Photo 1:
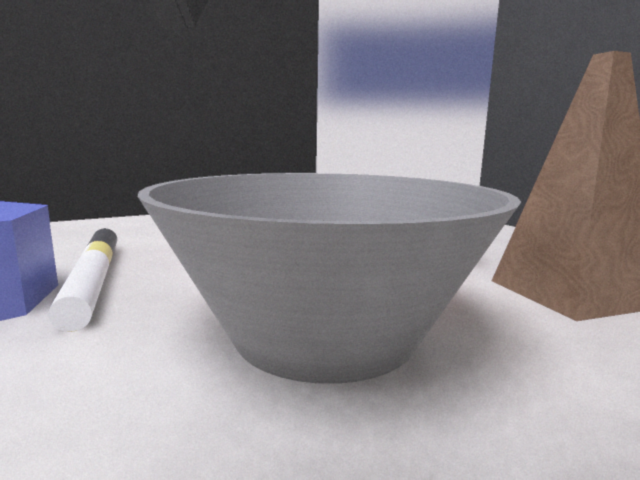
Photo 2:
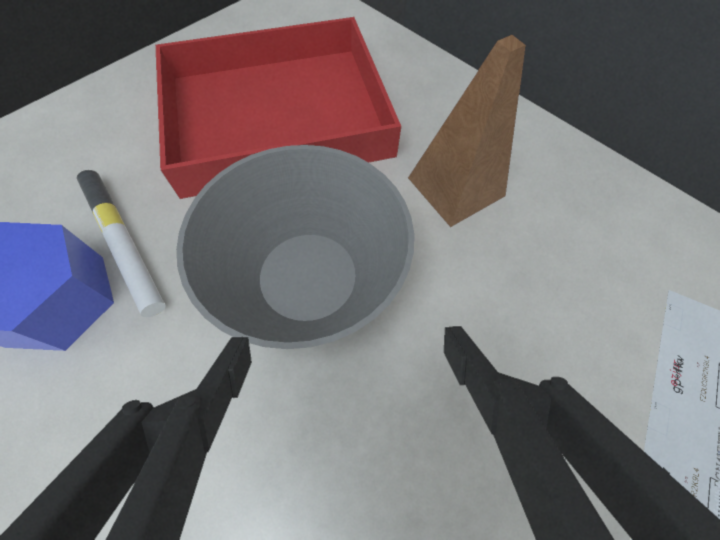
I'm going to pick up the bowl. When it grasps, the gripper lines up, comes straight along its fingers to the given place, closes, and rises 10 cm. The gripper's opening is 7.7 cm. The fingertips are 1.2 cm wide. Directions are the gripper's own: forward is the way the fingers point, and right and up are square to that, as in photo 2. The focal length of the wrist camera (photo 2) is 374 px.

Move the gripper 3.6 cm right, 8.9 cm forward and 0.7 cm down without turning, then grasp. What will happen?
It swings in the fingers, since they grip too far from its center of mass.

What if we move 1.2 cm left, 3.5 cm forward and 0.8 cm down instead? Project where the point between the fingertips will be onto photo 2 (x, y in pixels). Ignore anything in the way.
(323, 324)

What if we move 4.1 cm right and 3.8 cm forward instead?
(428, 301)
